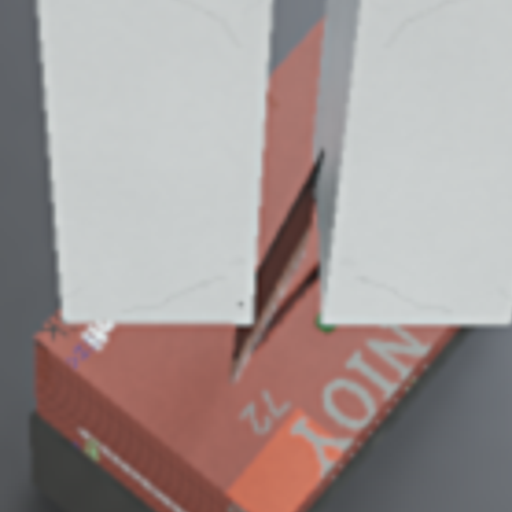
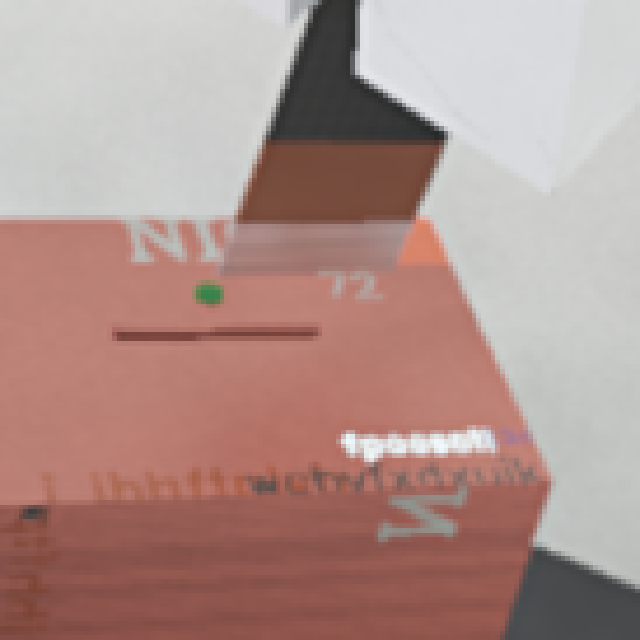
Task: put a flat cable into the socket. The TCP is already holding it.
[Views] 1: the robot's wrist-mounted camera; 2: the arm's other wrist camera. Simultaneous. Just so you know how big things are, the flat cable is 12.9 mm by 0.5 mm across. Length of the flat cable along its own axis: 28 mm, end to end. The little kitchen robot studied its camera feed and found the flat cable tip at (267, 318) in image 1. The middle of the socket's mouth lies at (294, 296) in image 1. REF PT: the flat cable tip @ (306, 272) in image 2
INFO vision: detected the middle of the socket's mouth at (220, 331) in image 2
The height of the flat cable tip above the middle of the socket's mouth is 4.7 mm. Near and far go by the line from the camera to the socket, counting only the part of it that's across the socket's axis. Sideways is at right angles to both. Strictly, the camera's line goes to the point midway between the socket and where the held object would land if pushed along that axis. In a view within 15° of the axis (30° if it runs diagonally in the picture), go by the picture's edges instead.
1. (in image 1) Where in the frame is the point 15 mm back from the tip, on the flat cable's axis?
(275, 272)
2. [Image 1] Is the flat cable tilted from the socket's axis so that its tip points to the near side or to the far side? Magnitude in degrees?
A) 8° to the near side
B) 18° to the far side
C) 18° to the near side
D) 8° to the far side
D
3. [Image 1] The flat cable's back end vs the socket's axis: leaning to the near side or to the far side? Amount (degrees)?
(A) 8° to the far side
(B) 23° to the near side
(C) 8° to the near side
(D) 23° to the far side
C
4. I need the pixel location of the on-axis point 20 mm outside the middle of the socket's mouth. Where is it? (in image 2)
(273, 64)
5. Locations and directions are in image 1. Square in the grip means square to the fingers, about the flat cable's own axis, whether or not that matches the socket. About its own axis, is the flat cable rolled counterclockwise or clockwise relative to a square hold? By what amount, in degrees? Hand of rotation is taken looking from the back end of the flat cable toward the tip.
28° clockwise
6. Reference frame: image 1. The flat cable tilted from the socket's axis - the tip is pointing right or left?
right
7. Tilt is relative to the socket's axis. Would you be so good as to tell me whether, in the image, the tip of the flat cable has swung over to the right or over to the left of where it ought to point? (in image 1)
It has swung 2° over to the right.
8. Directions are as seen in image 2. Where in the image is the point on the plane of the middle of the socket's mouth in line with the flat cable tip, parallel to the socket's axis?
(293, 329)
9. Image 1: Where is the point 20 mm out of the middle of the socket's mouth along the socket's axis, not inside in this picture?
(330, 205)
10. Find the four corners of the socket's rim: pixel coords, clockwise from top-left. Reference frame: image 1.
(337, 239), (345, 245), (251, 355), (242, 348)
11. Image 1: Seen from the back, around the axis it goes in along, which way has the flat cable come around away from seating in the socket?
Counterclockwise
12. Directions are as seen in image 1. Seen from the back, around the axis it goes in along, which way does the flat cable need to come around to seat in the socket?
Clockwise
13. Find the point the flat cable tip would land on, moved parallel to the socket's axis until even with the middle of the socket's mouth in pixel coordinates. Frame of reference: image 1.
(260, 336)
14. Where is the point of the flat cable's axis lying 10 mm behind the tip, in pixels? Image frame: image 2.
(357, 141)
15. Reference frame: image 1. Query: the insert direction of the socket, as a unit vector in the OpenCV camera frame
[-0.08, 0.21, 0.97]
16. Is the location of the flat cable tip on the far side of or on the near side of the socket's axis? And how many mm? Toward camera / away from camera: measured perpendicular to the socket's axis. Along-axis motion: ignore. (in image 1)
4.5 mm to the near side
